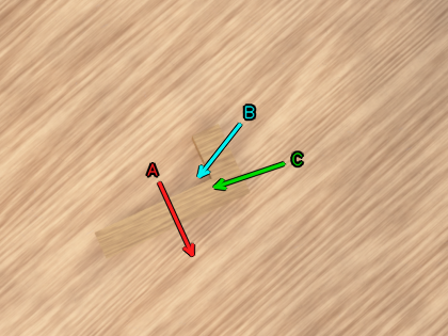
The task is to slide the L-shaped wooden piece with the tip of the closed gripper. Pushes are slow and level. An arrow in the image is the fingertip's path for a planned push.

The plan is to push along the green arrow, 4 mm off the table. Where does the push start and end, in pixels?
From (283, 163) to (215, 186)

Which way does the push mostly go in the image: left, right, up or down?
left

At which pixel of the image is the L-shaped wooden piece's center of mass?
(182, 198)

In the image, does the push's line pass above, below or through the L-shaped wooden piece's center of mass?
Through it

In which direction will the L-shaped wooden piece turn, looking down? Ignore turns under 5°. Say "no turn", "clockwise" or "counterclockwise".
no turn
